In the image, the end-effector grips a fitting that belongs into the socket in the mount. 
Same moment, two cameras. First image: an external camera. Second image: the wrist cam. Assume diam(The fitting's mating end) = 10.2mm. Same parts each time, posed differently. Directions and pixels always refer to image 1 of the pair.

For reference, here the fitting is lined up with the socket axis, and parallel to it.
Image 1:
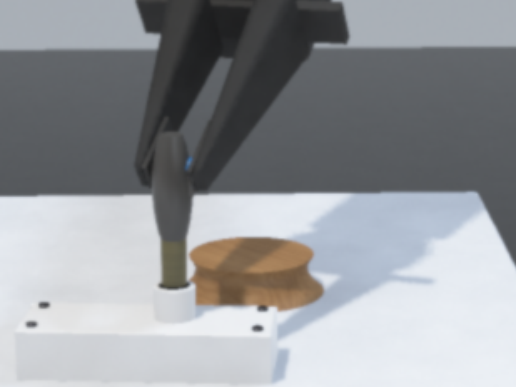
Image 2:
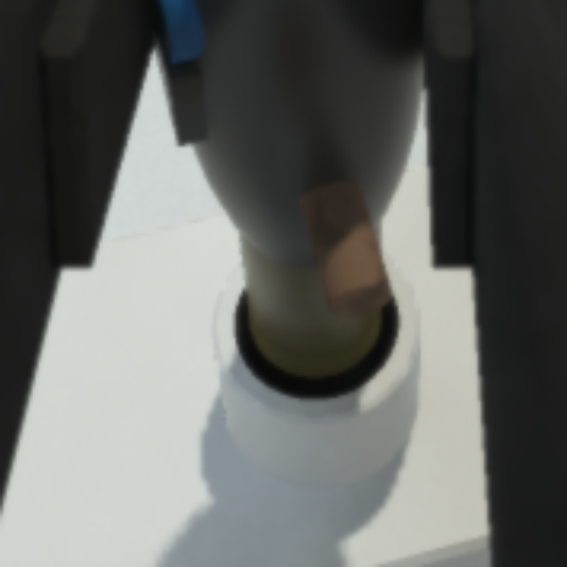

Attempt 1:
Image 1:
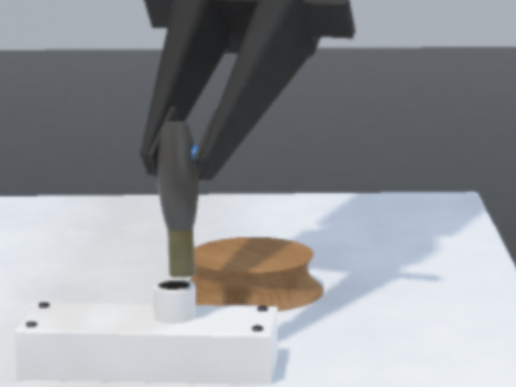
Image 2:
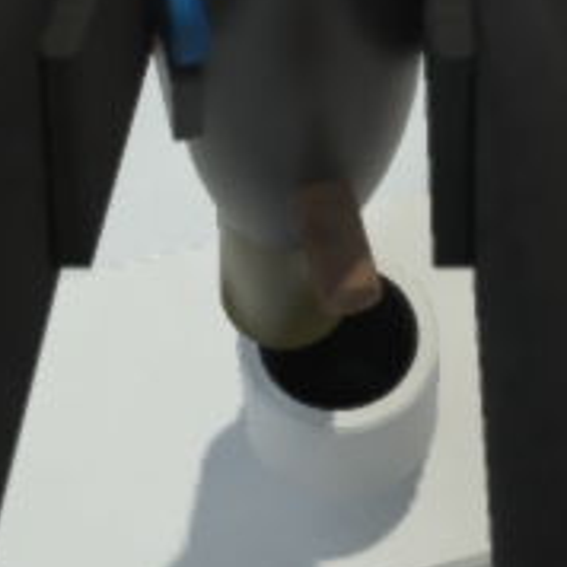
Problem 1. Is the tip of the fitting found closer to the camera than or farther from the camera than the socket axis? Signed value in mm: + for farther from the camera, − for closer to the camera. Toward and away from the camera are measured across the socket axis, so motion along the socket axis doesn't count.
-3.0
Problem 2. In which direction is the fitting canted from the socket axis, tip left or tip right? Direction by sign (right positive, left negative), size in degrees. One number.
1
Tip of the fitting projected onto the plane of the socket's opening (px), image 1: [182, 287]
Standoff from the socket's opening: 4.8 mm

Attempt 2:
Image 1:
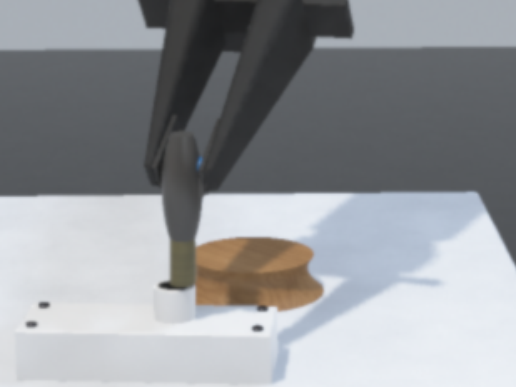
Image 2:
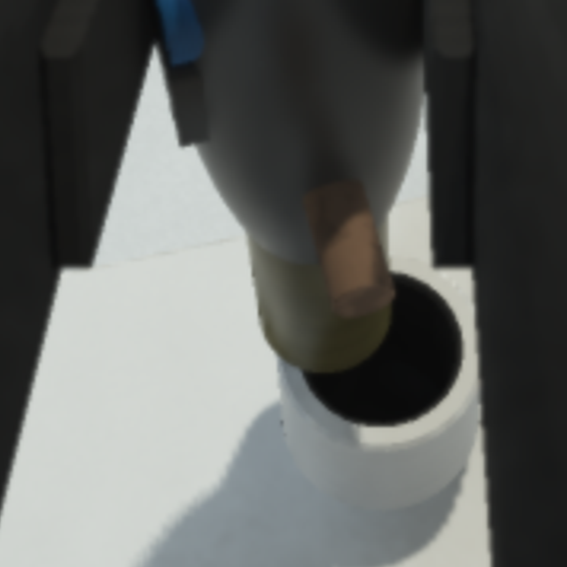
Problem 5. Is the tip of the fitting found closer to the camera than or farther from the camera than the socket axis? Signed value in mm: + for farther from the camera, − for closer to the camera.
-3.4
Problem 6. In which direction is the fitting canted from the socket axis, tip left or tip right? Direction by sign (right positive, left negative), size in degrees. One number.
-1
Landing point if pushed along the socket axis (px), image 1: [182, 287]
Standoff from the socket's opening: 1.8 mm
